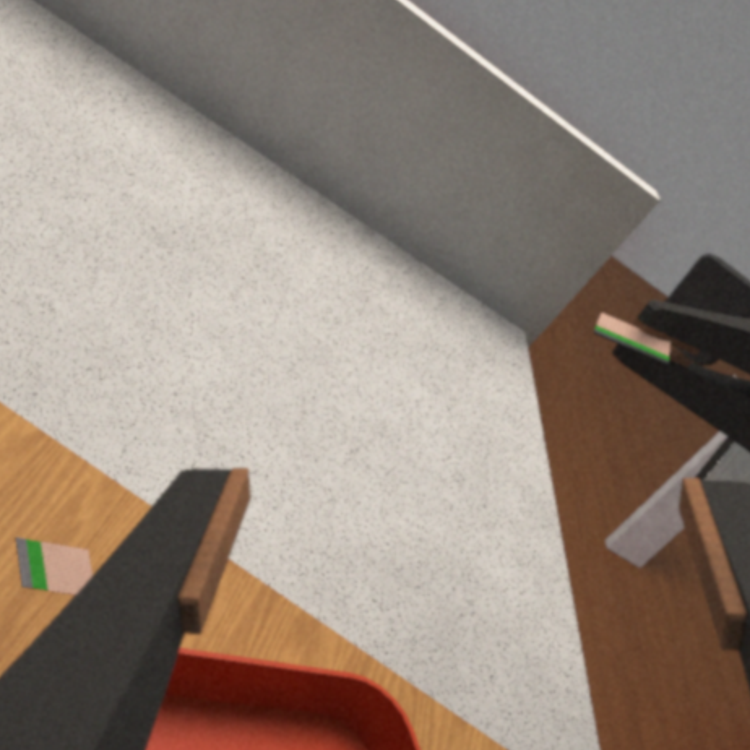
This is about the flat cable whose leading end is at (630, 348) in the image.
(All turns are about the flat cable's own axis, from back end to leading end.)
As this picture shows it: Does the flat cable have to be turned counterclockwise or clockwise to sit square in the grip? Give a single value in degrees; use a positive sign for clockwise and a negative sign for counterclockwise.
11.9
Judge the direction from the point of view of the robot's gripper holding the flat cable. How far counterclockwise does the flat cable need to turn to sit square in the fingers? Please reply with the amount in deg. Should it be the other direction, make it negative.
11.9
